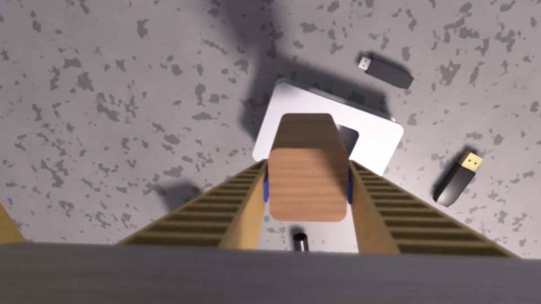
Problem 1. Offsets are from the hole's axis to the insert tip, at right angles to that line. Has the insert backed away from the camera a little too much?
No
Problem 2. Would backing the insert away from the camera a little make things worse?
No
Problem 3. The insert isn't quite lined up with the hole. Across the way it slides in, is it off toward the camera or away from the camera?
toward
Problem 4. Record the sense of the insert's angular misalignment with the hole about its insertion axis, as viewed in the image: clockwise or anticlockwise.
anticlockwise
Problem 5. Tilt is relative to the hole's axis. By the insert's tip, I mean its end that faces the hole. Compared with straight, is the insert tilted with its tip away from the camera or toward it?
It's tilted with its tip away from the camera.
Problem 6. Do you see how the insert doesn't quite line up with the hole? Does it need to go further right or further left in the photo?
It needs to go further right.
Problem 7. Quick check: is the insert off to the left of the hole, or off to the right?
It's off to the left.
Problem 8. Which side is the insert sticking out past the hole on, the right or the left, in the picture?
left
